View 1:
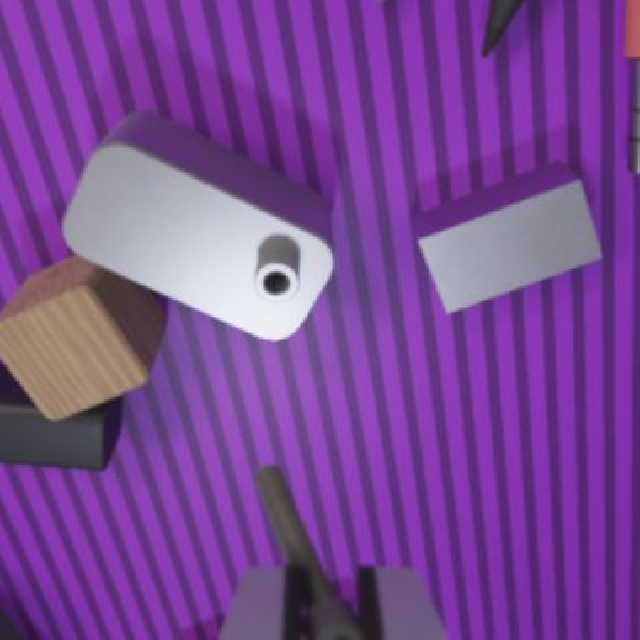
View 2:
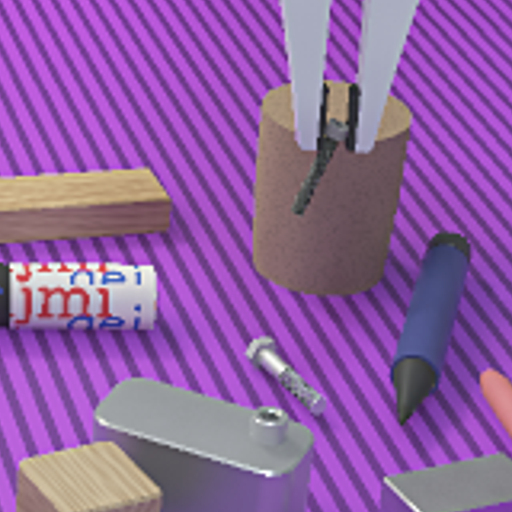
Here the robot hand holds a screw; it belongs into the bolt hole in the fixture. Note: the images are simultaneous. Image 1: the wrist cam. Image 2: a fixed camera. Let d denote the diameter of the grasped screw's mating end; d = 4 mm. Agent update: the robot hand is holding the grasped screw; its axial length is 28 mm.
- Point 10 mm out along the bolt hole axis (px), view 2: [274, 384]
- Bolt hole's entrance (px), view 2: [270, 415]
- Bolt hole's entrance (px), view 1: [276, 283]
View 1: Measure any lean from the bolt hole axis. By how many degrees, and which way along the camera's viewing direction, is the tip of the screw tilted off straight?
2.7° away from the camera
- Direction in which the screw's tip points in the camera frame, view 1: [-0.31, -0.36, 0.88]
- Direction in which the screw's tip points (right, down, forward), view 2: [-0.35, 0.85, 0.39]
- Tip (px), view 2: [296, 212]
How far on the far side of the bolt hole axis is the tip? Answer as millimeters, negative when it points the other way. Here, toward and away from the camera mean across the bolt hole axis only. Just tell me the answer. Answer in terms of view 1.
-2.2
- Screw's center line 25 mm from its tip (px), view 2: [335, 133]
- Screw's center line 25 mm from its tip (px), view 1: [328, 623]
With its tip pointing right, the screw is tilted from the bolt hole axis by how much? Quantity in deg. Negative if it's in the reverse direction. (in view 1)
-18.1
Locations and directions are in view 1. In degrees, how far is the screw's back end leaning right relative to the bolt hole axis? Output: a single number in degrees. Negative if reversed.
18.1
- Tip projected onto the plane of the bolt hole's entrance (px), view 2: [273, 411]
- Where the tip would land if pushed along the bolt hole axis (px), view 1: [280, 275]
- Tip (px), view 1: [267, 475]
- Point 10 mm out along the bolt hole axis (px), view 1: [274, 305]
